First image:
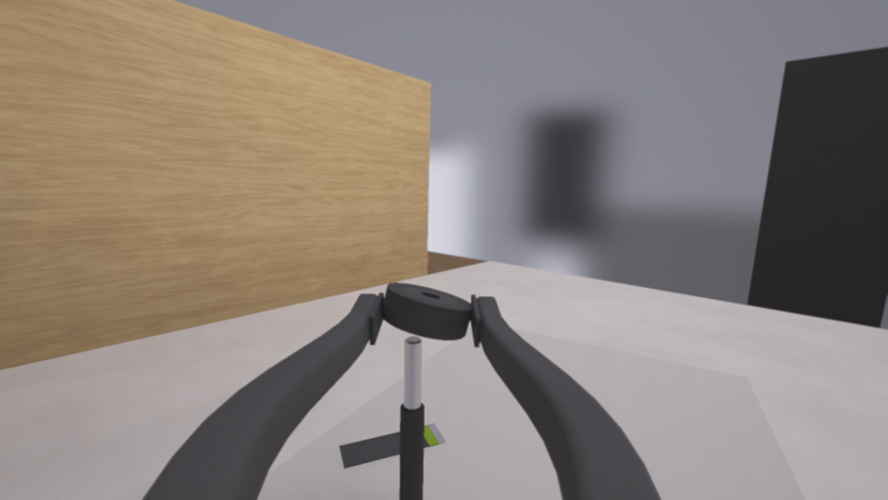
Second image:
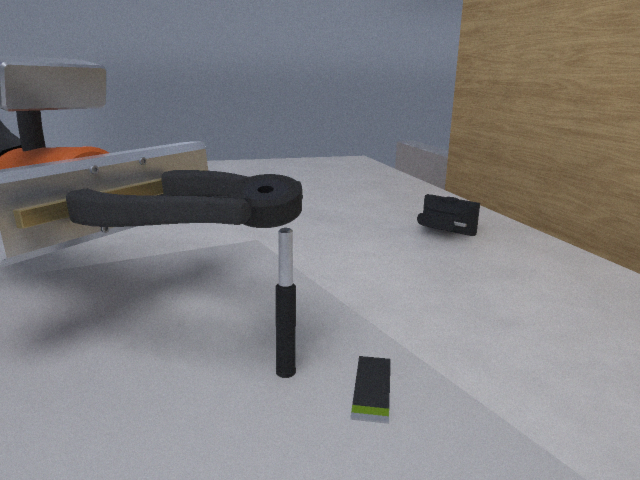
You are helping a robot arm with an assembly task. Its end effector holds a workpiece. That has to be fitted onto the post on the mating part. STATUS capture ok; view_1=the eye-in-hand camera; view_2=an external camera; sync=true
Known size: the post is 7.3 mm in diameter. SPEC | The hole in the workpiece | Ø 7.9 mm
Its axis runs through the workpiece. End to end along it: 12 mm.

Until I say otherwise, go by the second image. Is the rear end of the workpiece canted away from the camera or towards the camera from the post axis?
Towards
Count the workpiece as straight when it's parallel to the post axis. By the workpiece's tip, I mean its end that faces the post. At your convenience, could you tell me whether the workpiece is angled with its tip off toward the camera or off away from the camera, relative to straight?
Away
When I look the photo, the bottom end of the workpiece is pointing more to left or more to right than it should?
right
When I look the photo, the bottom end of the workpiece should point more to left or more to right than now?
left
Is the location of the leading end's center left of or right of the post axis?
Left
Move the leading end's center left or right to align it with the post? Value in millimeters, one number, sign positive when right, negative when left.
+9
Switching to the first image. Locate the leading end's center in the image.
(423,324)
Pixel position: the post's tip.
(413,338)
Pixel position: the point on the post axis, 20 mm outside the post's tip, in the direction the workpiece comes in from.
(413,291)
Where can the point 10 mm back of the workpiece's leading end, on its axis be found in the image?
(429,299)
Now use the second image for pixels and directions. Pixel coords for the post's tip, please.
(285,229)
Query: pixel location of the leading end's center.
(267,210)
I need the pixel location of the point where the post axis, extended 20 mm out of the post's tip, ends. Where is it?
(285,190)
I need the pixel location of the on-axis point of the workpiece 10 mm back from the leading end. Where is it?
(265,192)
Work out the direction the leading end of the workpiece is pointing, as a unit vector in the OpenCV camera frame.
[0.02, 0.84, 0.54]
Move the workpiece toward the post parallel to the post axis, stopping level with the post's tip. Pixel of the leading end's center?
(267,228)
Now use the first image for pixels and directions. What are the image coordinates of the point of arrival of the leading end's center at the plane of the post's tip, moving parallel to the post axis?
(422,346)
